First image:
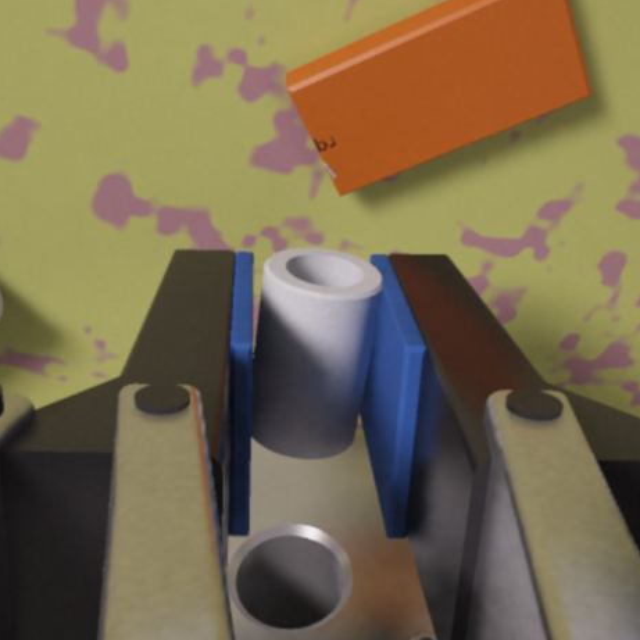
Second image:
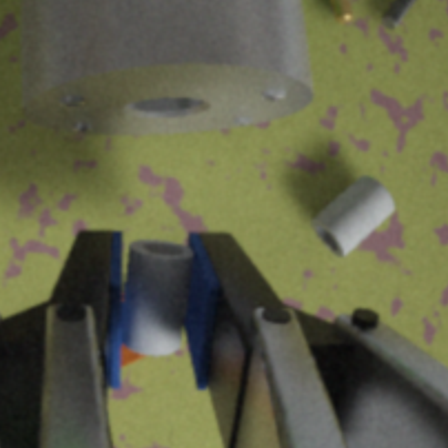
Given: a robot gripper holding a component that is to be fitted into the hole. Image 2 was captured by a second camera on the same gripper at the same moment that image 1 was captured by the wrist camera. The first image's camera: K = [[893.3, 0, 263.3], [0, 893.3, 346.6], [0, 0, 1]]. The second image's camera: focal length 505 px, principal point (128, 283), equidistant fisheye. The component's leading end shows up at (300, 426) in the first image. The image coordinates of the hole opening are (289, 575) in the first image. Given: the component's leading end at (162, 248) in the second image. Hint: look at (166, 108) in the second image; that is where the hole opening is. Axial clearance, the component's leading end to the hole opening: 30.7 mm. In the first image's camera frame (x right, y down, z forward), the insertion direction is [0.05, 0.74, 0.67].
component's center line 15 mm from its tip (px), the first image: (315, 327)
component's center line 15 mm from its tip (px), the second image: (153, 311)
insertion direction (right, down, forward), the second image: [-0.06, -0.99, -0.11]
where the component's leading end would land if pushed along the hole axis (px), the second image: (154, 111)
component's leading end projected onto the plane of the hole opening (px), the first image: (305, 561)
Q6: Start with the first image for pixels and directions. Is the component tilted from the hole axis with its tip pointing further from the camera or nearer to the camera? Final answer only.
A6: nearer
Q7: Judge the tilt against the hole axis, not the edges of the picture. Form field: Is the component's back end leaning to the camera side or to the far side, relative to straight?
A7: The back end leans 13.3° to the far side.
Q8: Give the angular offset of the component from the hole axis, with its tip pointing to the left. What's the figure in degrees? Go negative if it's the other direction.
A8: 9.5
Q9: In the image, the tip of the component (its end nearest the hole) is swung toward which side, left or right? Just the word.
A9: left
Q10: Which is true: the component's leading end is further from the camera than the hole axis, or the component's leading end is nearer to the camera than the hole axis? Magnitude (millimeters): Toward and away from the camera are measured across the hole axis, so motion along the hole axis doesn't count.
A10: further, 2.5 mm
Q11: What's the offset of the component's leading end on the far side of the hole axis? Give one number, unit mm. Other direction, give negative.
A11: 2.5
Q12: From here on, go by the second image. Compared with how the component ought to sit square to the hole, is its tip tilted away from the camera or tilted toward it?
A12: Toward it
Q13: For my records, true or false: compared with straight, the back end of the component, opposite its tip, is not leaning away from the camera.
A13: False
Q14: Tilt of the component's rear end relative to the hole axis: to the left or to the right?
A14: left
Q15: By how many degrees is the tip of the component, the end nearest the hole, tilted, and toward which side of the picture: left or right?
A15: 10.5° to the right
